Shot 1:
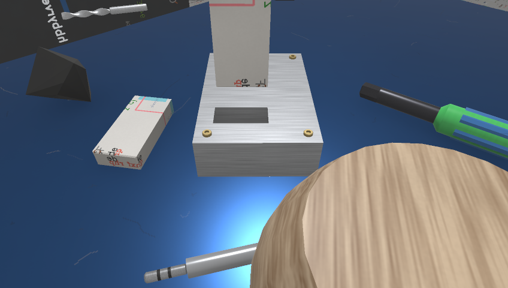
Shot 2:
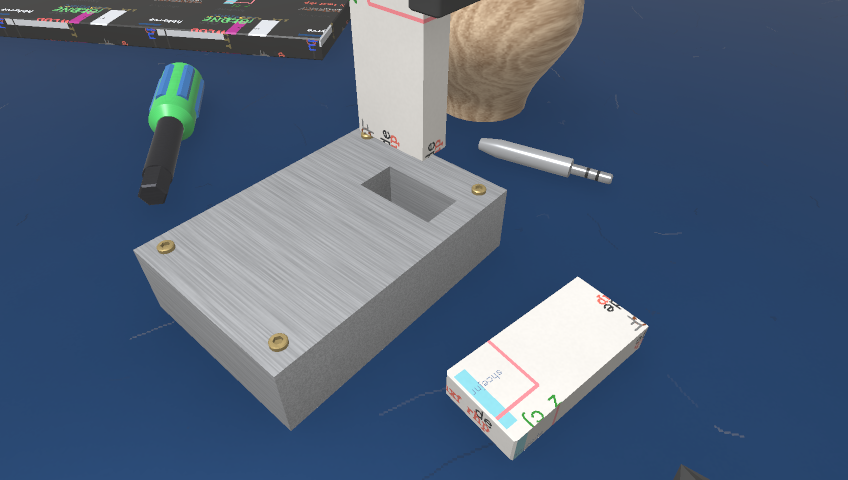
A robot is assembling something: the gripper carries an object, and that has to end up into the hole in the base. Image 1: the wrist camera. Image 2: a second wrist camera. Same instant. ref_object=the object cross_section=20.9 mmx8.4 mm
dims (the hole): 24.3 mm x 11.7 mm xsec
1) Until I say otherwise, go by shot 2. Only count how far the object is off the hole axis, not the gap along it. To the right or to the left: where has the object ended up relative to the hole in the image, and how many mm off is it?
To the left, 1 mm

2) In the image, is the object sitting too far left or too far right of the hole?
Left

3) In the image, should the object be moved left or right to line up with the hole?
Right
